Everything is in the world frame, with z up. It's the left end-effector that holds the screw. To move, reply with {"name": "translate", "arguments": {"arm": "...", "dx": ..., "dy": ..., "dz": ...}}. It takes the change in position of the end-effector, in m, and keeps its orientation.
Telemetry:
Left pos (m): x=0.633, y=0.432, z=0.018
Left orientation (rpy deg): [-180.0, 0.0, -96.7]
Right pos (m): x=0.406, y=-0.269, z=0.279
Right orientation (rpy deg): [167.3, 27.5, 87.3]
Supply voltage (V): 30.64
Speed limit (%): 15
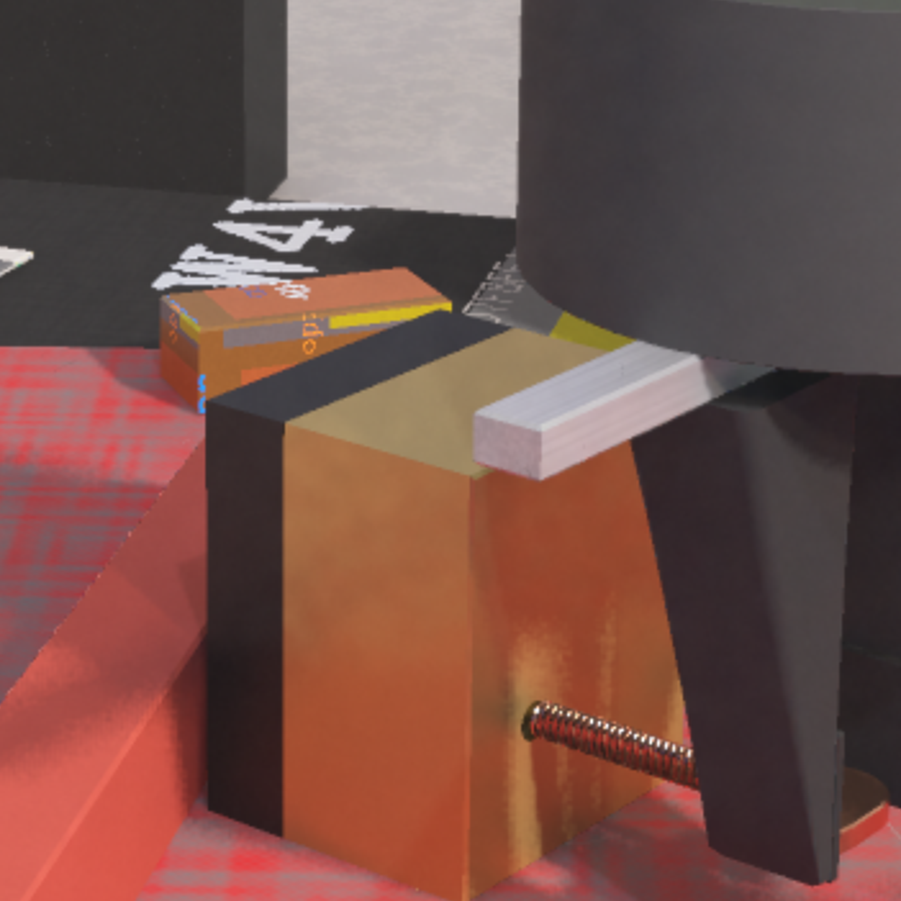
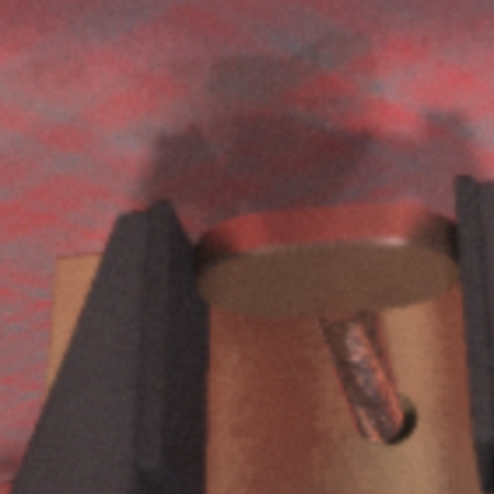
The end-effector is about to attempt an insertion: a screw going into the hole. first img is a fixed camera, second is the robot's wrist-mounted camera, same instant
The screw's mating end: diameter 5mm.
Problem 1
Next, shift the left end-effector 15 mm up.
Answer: {"name": "translate", "arguments": {"arm": "left", "dx": 0.000, "dy": 0.000, "dz": 0.015}}
